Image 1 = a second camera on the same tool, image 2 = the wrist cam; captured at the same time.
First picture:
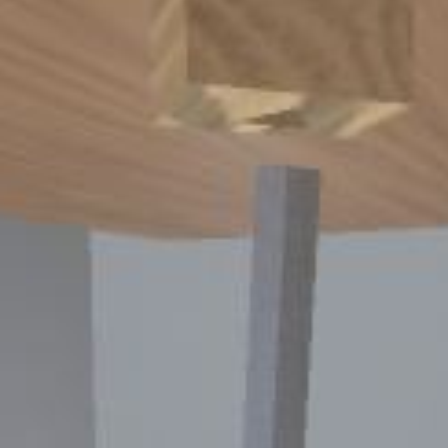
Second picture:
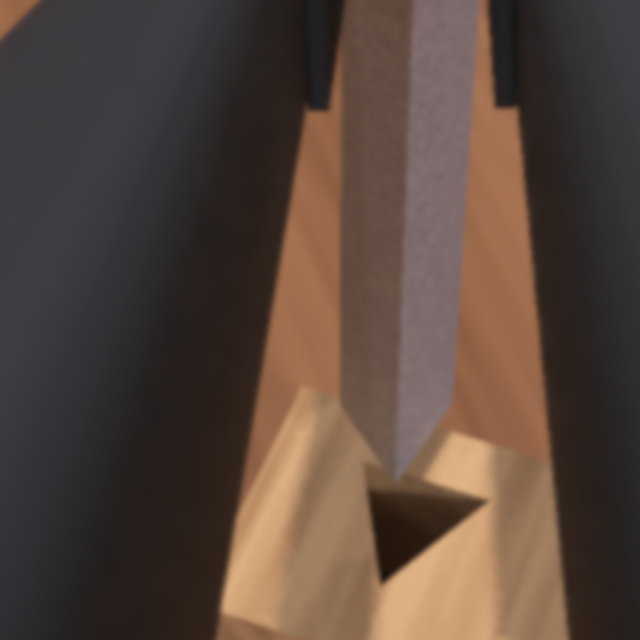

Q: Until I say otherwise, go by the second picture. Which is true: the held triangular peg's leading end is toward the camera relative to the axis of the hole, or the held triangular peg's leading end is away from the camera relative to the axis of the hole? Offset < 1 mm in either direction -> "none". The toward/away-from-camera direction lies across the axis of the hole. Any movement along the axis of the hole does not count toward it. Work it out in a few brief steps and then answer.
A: The second picture: tip at (395,430), hole at (411,515)
The first picture: tip at (288,167), hole at (279,119)
Let g be the gap along the axis, d the offset away from the second picture's camera, and s the offset to the right in the second picture
s ≈ -0.6 mm
In the second picture it looks 7.7 mm out along the axis: 0.46 g + 0.89 d = 7.7
In the first picture it looks 7.1 mm out along the axis: 0.97 g + 0.23 d + 0.03 s = 7.1
Solving: g = 6.0 mm, d = 5.5 mm
Answer: Away
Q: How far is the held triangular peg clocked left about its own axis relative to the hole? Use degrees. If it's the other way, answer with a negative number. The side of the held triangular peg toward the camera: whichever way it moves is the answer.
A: -22
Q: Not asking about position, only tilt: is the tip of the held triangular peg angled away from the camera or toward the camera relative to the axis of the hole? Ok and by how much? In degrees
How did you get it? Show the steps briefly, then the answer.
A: Tip at (395,430)
50 mm back along its center line: (411,14)
If it were straight, that would be at (358,80)
The difference has a component of 65.9 px away from the camera
At about 10.37 px/mm, that's 65.9 / 10.37 = 6.4 mm
Its rear end leans asin(6.4 / 50) = 7° that way, so its tip points toward the camera
Answer: Toward, 7°
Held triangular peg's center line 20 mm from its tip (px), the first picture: (281,295)
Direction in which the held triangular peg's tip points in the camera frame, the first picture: [0.06, -0.98, -0.17]
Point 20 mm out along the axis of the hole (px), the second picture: (399,403)
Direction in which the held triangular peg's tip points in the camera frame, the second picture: [-0.11, 0.75, 0.65]
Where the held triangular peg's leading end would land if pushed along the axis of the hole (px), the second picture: (399,462)
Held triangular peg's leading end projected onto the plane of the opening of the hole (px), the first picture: (287,128)
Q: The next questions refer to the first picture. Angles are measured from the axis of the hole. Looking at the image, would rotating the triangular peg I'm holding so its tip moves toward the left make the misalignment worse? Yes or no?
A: No
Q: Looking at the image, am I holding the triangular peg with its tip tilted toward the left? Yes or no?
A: No
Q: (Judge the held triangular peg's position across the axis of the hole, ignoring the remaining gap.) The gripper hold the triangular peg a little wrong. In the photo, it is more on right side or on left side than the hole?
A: Right side
